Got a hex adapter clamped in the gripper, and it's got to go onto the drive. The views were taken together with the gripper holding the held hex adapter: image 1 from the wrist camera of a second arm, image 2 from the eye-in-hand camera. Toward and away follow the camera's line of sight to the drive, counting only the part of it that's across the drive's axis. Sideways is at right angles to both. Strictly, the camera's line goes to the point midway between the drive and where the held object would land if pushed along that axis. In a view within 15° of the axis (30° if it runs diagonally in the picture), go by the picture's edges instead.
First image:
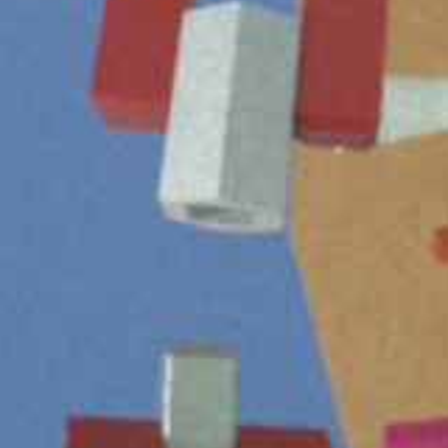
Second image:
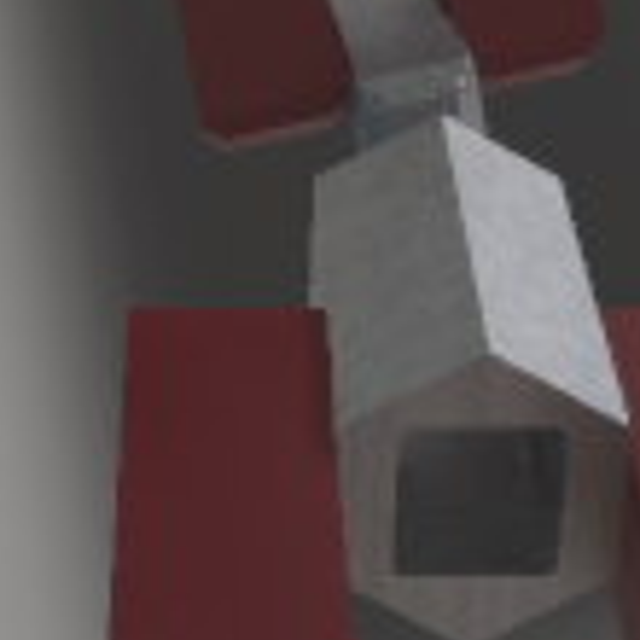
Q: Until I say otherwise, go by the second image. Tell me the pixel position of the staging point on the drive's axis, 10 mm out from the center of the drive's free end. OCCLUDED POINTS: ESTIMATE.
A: [449, 186]
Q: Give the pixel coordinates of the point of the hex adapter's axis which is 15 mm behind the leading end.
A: [455, 365]
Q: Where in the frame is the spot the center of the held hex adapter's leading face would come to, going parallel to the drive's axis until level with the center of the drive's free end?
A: [397, 146]
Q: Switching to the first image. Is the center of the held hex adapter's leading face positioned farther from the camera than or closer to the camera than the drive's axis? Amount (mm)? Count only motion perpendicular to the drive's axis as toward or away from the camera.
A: 0.6 mm farther
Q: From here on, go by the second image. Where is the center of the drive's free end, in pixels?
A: [427, 135]
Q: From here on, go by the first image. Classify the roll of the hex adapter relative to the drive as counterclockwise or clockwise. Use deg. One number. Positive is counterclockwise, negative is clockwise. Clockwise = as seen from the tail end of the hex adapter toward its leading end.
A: -12
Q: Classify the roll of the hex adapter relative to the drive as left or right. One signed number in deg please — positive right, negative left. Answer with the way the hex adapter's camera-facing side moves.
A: -12
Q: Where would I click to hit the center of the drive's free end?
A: [199, 342]
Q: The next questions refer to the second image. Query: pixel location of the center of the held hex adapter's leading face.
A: [433, 239]
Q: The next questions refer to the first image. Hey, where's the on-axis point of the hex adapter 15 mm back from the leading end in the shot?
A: [233, 114]
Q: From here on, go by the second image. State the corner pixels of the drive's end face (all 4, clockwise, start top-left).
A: [370, 99], [467, 77], [484, 170], [387, 193]
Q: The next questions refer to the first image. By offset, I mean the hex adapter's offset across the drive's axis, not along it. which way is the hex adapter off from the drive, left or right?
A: right
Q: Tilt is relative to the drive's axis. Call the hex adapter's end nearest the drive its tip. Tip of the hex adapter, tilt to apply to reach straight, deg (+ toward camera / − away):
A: -7°
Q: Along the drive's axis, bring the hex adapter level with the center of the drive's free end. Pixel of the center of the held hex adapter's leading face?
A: [217, 343]
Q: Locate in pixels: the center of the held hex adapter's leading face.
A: [222, 215]
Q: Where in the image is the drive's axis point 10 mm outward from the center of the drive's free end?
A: [202, 266]
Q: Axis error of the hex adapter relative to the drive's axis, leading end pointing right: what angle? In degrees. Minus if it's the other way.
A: -4
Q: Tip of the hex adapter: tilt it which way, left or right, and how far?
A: 4° to the right
